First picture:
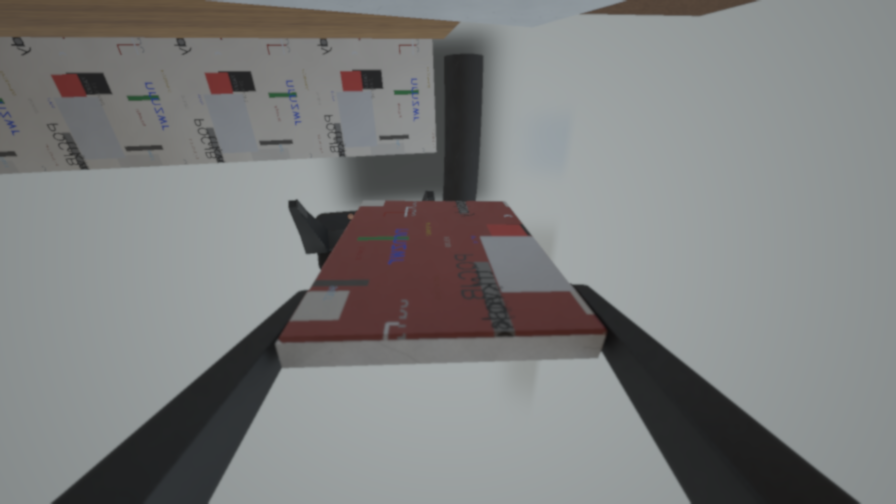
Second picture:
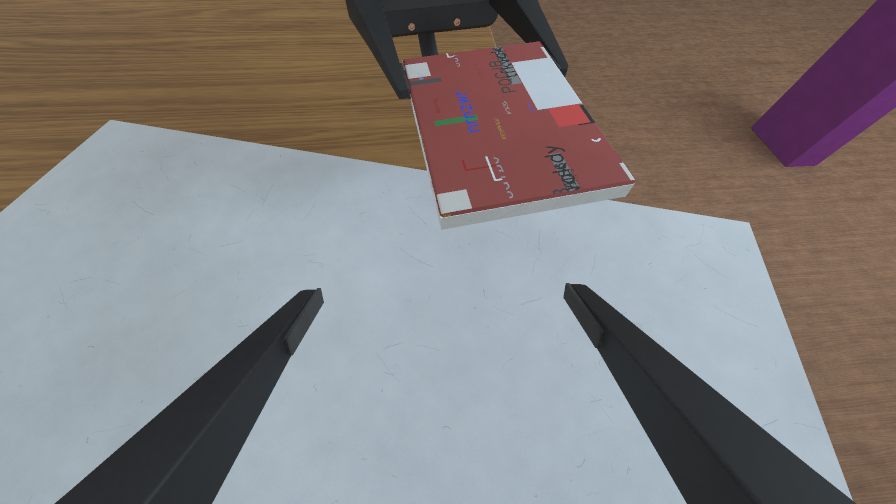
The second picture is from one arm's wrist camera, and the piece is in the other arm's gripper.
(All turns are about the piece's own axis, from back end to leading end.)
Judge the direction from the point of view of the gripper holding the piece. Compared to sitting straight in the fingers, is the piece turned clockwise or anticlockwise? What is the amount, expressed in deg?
Clockwise, 2°
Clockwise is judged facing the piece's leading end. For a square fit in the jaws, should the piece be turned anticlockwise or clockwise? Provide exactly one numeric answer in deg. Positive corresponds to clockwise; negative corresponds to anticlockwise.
2
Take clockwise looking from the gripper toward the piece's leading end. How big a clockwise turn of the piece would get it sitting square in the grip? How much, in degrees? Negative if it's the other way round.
-2
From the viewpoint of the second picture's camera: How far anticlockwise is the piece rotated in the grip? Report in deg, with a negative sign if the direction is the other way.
2
